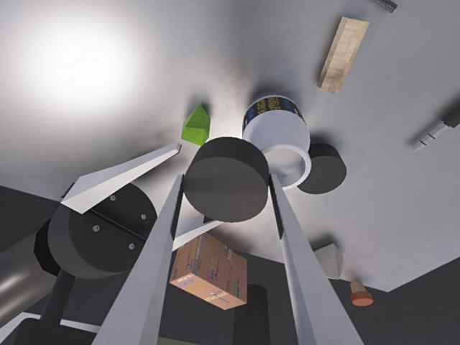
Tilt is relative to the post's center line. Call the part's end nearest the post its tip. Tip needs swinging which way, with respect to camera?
Toward the camera.
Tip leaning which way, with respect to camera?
Away from the camera.
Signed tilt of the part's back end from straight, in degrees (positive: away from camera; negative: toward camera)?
-3°
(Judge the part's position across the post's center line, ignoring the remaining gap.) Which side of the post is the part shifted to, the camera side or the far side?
The camera side, 11 mm.
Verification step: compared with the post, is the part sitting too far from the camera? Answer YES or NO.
NO
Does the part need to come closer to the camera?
No.
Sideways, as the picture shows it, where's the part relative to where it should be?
Too far left
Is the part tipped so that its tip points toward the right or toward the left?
Its tip points toward the right.
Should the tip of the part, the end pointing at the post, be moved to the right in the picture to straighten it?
No
